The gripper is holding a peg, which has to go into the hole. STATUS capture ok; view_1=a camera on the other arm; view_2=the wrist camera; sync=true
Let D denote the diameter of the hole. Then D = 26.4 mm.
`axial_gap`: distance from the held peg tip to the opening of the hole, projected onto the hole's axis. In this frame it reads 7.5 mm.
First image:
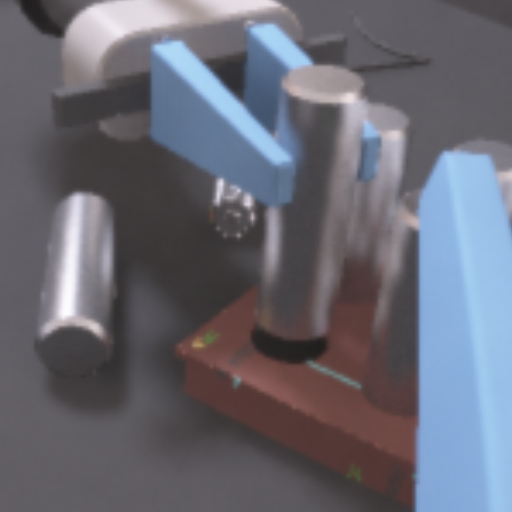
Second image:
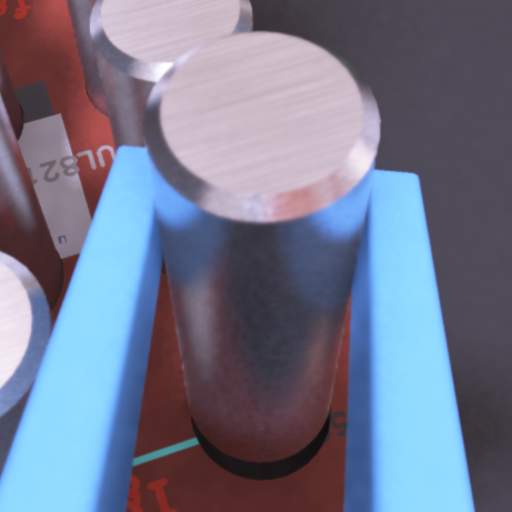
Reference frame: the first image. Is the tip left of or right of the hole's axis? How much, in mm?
right, 0.3 mm
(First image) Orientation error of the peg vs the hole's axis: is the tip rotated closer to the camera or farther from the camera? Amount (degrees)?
farther, 0.1°
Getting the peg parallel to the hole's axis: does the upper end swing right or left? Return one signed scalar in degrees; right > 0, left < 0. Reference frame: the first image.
-0.1
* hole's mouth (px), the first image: (289, 338)
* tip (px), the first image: (293, 320)
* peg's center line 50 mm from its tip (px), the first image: (312, 187)
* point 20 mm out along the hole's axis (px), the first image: (297, 289)
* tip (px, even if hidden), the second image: (258, 392)
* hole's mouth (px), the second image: (260, 407)
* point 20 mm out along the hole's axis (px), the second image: (260, 366)
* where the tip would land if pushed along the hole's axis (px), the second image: (258, 406)
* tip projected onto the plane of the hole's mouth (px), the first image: (290, 338)
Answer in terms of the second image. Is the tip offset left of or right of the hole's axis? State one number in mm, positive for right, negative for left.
-0.3
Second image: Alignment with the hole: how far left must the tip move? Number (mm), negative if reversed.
-0.3
